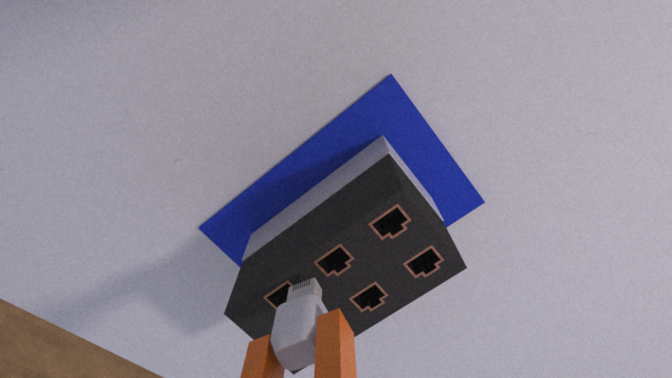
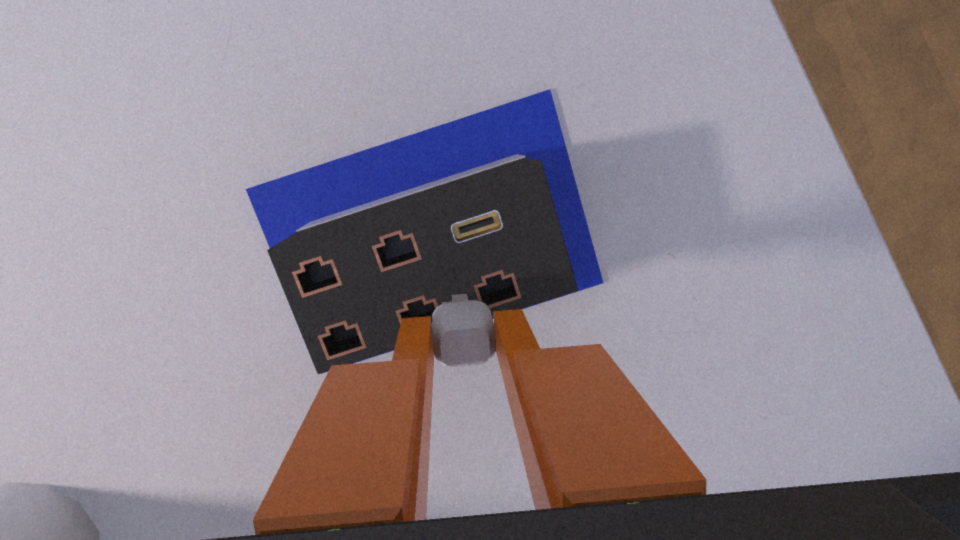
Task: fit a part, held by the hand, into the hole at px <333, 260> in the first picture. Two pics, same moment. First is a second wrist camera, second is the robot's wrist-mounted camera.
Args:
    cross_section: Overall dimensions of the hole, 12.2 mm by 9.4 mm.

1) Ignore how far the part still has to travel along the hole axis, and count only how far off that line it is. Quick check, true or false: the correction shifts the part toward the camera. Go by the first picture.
True
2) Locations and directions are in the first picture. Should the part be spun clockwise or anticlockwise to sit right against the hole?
anticlockwise
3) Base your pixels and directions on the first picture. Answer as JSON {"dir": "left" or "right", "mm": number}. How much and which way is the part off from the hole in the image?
{"dir": "left", "mm": 10.9}
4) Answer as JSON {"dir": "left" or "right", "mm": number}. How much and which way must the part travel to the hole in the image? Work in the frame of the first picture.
{"dir": "right", "mm": 10.9}
